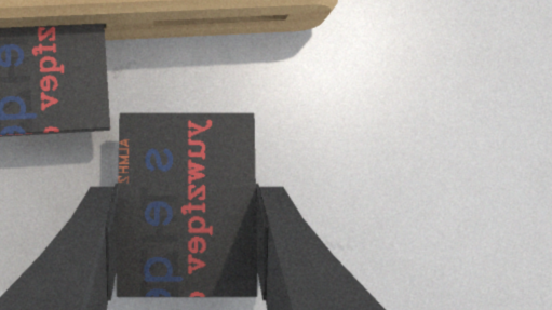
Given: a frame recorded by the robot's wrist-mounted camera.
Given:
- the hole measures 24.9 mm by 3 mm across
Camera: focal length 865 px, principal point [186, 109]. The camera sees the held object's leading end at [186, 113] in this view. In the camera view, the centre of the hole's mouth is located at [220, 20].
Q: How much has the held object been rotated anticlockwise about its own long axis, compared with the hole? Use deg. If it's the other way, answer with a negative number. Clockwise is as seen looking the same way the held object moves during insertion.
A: +5
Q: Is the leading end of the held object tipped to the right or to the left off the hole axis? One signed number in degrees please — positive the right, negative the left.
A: +5
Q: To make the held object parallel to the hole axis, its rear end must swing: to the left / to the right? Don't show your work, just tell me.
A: Right
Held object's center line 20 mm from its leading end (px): [186, 226]
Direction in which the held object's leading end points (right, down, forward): [0.00, -0.97, 0.22]
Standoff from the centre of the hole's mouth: 17.2 mm
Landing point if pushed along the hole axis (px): [179, 22]
